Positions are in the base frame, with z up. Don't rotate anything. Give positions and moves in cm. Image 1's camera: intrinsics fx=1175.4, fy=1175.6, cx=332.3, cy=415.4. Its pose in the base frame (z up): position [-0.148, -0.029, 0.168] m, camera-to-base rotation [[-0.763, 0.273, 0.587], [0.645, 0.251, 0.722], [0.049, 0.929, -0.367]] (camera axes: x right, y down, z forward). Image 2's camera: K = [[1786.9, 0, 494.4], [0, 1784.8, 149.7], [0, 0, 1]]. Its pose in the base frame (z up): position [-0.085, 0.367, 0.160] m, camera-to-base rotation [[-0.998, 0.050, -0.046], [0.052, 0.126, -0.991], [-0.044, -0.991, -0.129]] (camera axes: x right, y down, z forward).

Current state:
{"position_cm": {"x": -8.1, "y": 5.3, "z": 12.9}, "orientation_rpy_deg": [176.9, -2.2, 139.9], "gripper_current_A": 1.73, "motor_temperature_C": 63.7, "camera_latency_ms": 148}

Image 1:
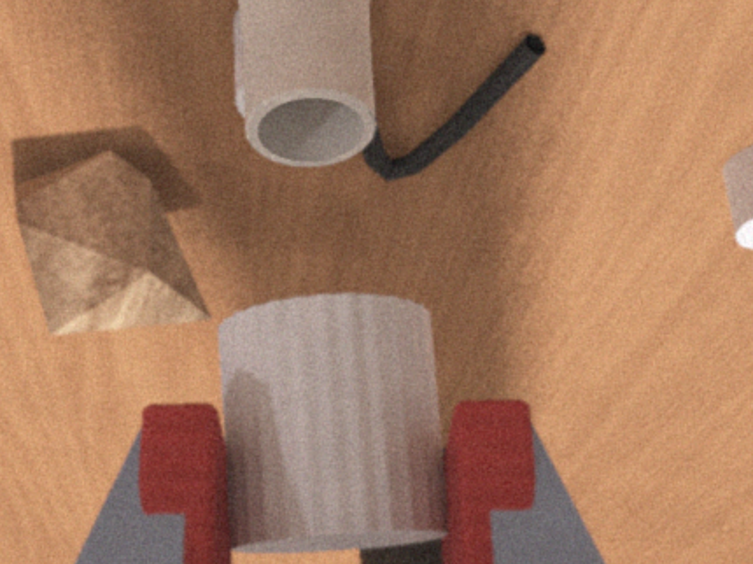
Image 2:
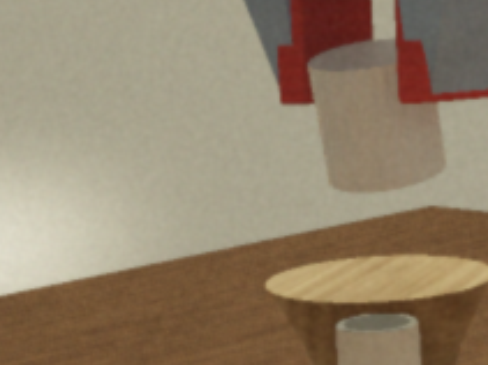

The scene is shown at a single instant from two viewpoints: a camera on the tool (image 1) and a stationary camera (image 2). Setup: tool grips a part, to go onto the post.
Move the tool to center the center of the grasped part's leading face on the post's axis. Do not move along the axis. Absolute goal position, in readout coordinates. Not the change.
{"x": -7.8, "y": 5.6, "z": 12.9}
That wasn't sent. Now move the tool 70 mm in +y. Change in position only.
{"x": 0.0, "y": 7.0, "z": 0.0}
